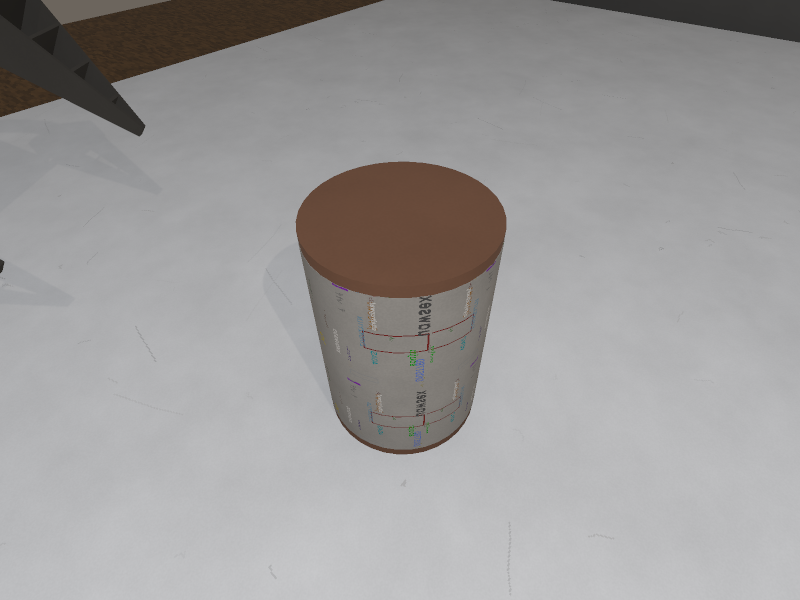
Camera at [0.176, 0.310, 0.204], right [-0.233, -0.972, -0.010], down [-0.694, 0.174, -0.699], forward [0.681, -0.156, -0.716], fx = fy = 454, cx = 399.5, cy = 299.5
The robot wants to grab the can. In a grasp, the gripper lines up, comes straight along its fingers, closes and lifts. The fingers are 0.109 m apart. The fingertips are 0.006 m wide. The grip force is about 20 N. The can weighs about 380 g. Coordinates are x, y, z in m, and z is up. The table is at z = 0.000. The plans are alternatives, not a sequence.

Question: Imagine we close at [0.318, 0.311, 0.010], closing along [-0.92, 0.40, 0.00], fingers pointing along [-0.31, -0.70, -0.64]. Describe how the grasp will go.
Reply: It slips out as the fingers close.

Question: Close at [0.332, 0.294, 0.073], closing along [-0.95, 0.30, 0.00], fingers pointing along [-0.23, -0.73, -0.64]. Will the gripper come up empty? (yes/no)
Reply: yes

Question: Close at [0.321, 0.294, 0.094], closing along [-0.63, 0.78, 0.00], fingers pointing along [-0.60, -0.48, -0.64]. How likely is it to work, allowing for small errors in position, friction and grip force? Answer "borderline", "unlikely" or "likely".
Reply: borderline

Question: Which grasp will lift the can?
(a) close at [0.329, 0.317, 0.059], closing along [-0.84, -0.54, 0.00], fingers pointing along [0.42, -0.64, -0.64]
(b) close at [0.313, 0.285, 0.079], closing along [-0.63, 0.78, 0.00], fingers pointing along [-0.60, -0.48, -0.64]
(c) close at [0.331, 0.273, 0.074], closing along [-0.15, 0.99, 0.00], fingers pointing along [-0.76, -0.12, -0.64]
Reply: (b)

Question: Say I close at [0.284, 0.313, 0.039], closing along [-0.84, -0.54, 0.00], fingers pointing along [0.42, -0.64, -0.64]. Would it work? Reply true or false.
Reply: false

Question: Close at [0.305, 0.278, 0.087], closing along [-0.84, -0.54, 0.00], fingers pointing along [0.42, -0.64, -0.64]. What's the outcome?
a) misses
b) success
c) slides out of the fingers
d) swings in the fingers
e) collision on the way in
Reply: b

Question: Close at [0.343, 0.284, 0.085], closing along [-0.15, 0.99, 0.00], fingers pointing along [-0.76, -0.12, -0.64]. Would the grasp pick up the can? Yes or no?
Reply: No

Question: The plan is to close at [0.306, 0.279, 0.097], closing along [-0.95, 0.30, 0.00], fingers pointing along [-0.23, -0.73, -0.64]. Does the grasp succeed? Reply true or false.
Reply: true
